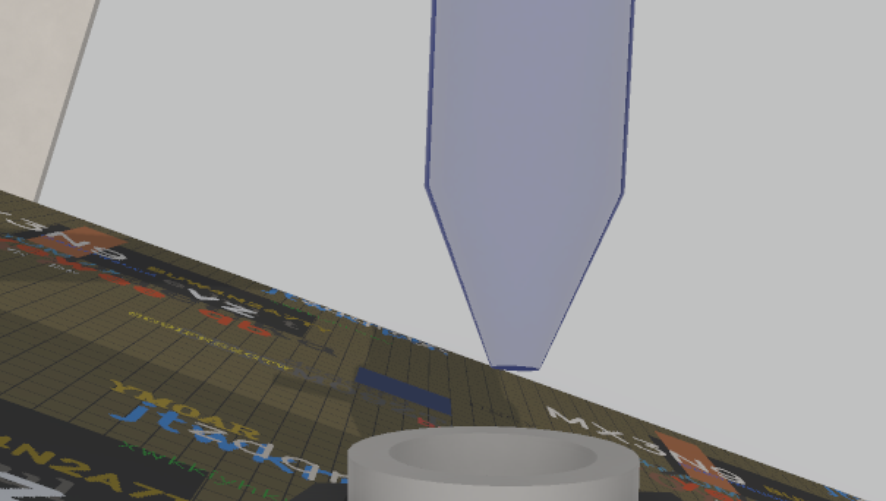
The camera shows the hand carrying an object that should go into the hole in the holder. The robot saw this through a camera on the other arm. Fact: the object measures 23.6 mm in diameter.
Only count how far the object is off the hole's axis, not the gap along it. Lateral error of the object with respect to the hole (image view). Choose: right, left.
Right
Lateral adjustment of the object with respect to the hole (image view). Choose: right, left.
Left
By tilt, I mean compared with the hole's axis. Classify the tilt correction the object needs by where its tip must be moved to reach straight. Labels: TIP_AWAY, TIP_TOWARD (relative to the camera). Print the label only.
TIP_AWAY
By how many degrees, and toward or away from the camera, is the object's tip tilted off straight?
2 degrees, toward the camera.
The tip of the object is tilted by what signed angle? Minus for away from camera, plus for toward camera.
+2°
